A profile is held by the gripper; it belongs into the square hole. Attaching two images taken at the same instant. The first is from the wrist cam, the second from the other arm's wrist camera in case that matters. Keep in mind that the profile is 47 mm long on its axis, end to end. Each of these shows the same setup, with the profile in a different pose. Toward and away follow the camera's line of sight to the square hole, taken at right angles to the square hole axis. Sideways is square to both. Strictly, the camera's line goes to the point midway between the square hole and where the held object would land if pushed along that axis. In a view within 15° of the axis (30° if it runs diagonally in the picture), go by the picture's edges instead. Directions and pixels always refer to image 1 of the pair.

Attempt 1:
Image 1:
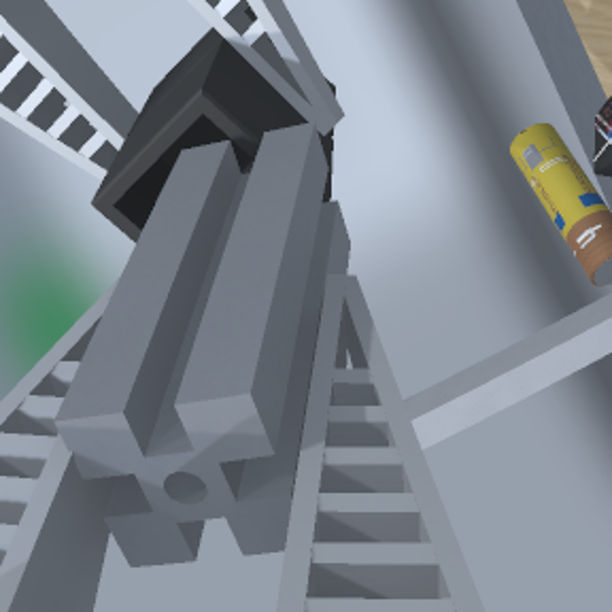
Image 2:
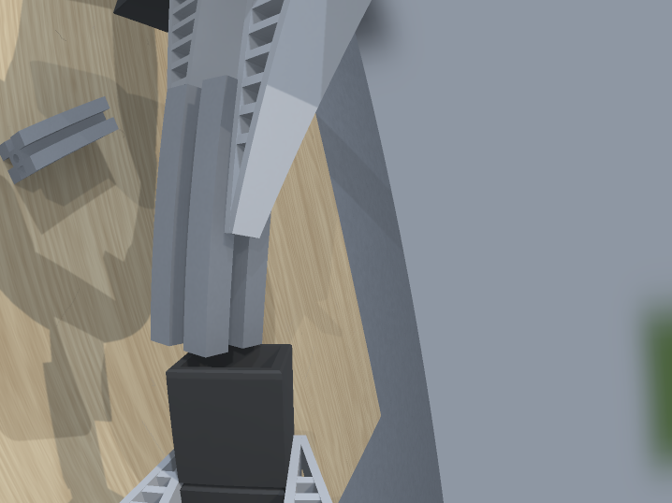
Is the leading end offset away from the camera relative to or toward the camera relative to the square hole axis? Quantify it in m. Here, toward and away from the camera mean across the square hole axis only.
0.0034 m toward
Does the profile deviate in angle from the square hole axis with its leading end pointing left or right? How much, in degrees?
3 degrees right
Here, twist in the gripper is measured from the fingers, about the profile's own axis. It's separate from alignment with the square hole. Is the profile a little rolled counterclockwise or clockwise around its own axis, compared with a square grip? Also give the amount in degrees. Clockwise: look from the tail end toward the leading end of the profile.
12 degrees counterclockwise
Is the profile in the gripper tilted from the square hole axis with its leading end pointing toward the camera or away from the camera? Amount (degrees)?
4 degrees toward
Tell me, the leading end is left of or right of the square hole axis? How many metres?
0.0061 m right
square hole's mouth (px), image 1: [208, 206]

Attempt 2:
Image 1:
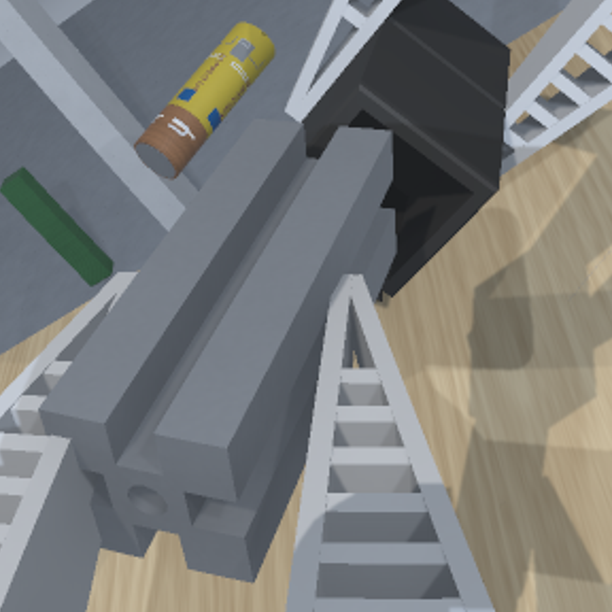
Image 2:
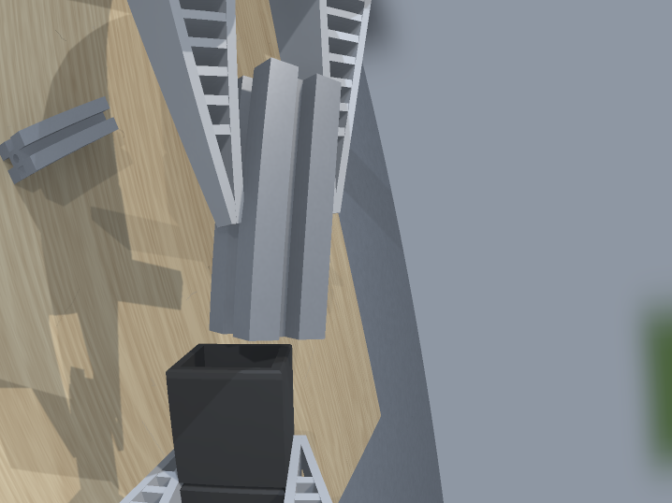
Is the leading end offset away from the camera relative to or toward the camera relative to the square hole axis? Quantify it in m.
0.0016 m toward
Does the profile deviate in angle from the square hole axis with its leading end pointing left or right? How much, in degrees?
5 degrees right
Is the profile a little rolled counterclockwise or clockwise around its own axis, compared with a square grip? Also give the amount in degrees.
1 degree counterclockwise
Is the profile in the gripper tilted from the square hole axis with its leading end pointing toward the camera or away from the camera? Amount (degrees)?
4 degrees toward
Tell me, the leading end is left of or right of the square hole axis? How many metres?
0.0056 m left
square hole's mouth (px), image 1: [376, 198]

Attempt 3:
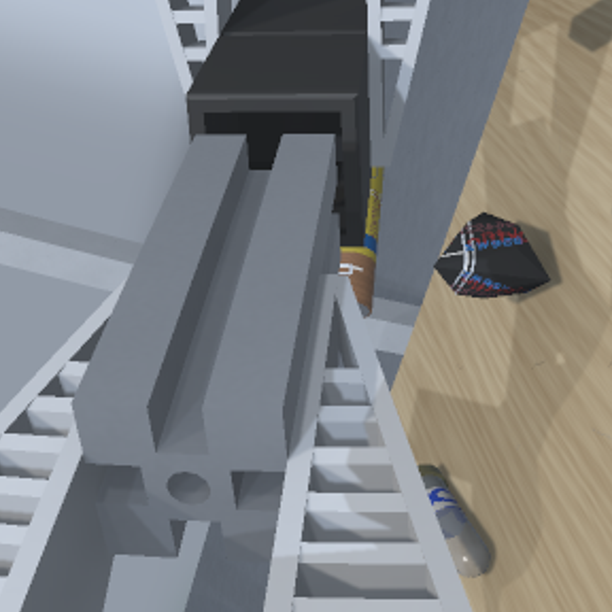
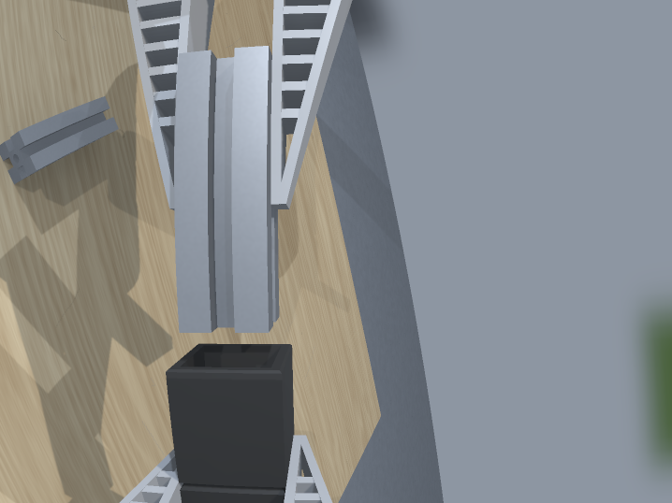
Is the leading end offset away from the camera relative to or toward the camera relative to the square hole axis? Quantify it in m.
0.0000 m
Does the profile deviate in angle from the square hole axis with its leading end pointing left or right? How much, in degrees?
0 degrees
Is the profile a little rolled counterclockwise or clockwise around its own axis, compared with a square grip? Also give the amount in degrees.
0 degrees
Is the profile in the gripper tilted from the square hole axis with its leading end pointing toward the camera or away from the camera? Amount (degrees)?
0 degrees
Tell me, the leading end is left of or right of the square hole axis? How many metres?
0.0000 m
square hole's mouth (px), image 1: [275, 174]

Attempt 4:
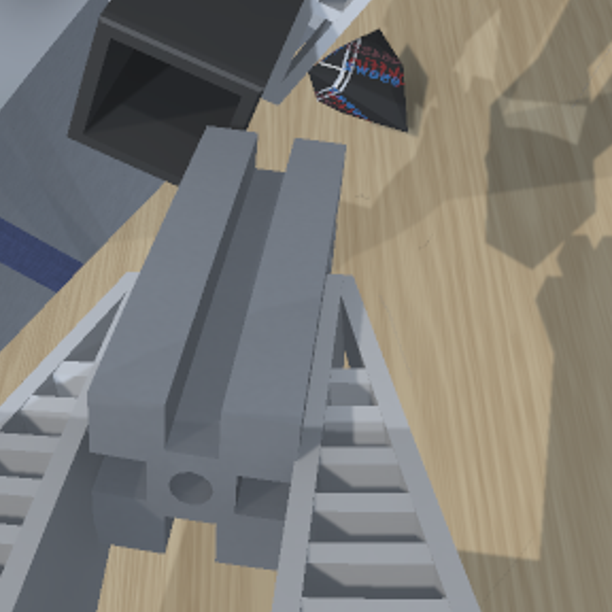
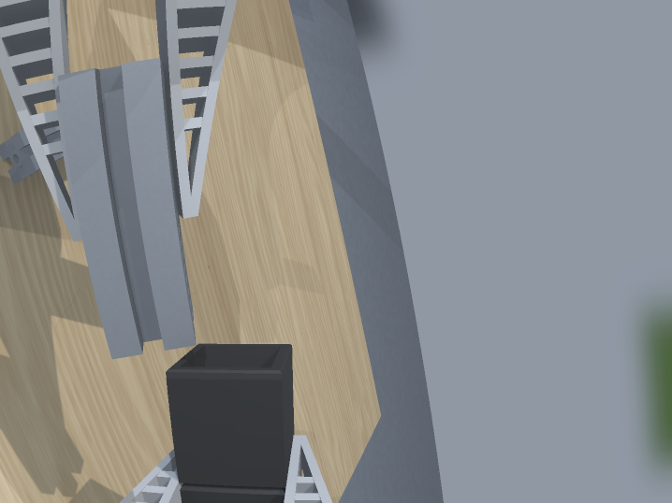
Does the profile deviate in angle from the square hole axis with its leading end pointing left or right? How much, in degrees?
1 degree left
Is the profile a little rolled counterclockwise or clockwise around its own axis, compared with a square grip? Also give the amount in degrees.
9 degrees clockwise
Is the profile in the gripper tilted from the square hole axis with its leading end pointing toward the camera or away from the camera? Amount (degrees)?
18 degrees away
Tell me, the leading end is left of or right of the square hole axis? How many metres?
0.0150 m right
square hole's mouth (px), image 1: [158, 116]
